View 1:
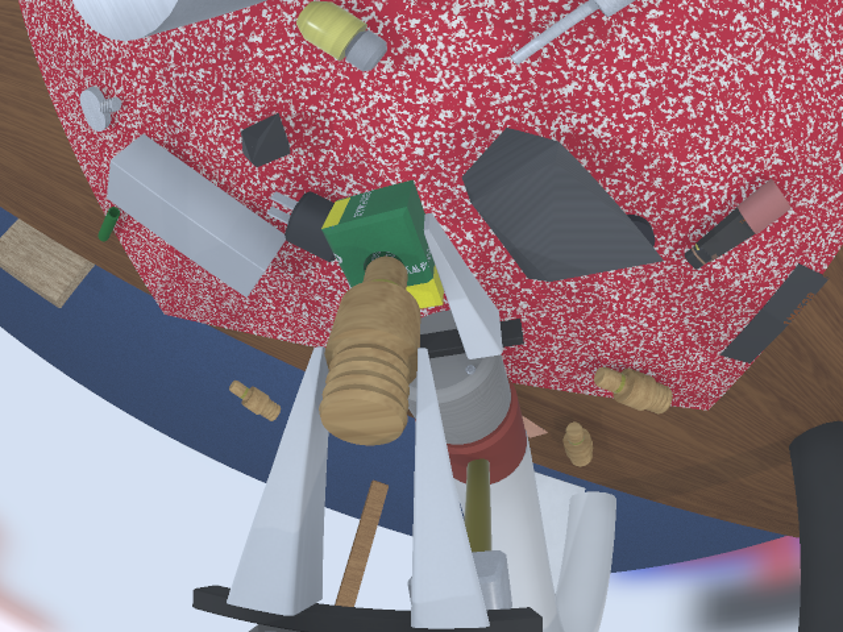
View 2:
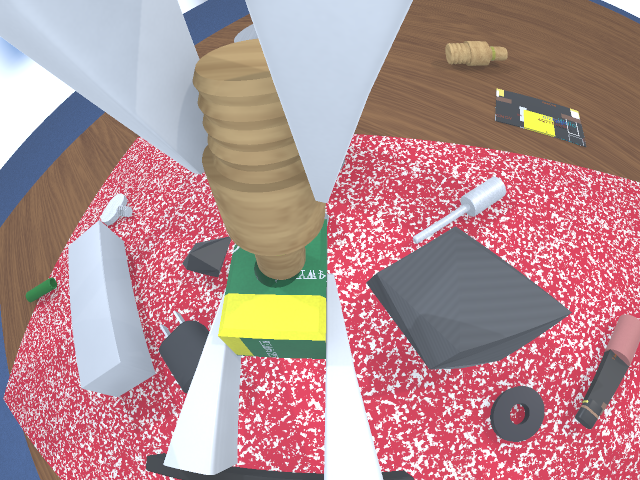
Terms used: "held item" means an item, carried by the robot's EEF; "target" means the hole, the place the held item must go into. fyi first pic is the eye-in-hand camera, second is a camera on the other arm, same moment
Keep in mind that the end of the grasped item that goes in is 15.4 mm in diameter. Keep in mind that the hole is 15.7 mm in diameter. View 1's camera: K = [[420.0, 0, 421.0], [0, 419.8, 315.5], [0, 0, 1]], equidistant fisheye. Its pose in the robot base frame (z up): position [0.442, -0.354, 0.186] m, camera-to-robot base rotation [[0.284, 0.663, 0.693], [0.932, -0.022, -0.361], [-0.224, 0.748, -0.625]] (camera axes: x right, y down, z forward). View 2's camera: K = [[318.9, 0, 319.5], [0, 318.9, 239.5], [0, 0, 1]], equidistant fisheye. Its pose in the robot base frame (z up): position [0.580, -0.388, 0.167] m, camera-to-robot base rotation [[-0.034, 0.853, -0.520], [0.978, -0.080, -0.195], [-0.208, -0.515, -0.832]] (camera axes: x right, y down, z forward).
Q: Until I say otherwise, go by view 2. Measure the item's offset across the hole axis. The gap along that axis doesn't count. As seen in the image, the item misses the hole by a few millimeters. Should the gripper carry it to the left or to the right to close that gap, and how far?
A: To the left, 1.7 mm
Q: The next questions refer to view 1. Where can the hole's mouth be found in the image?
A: (384, 268)
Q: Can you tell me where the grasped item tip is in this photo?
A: (387, 271)
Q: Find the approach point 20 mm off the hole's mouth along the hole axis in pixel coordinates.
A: (375, 304)
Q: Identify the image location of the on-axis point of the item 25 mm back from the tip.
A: (379, 316)
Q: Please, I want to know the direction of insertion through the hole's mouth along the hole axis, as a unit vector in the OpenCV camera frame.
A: [0.08, -0.68, 0.73]
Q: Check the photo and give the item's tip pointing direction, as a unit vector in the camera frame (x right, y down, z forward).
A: [0.04, -0.66, 0.75]
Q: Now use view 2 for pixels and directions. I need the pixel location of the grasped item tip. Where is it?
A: (281, 261)
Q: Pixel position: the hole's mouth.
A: (277, 266)
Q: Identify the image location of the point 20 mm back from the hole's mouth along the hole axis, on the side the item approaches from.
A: (267, 229)
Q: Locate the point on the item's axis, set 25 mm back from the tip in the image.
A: (273, 209)
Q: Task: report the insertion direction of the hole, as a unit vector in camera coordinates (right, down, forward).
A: [0.03, 0.58, 0.81]
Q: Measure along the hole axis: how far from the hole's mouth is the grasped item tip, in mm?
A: 2.5 mm
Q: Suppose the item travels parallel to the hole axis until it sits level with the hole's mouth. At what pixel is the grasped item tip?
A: (282, 265)
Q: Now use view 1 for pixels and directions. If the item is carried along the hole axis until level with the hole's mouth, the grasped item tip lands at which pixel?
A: (388, 267)
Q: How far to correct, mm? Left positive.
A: 1.4 mm
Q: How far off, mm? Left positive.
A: -1.4 mm
